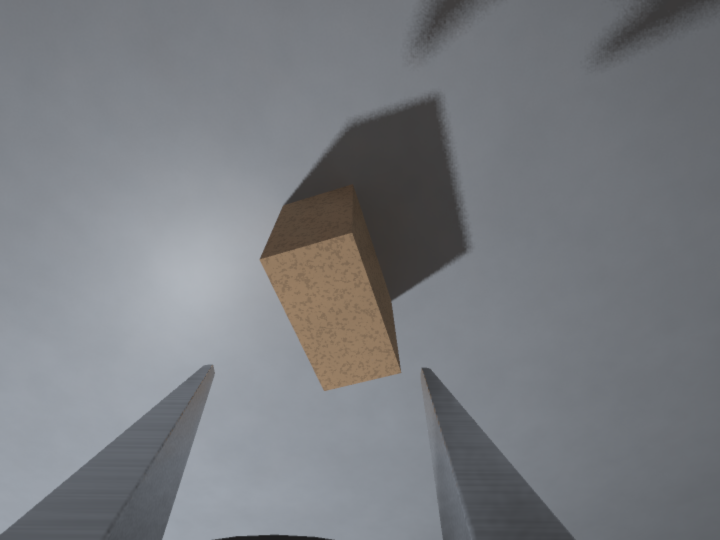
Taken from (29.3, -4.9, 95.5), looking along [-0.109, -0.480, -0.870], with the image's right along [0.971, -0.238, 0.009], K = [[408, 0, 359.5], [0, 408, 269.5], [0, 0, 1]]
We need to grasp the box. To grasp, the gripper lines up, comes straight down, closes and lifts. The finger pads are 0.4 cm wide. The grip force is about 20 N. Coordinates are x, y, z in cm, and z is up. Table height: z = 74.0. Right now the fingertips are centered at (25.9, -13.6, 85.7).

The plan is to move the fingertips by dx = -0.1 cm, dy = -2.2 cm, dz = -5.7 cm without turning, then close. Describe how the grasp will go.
It's held firmly, and lifts cleanly.

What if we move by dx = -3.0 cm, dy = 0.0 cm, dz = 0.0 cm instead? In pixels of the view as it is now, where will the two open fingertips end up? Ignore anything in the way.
(129, 385) and (331, 388)

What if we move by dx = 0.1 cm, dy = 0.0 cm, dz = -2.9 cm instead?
(240, 314) and (413, 317)

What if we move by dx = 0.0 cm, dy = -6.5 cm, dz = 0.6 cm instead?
(278, 503) and (450, 504)

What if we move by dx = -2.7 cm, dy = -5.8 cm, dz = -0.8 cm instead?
(216, 469) and (376, 471)
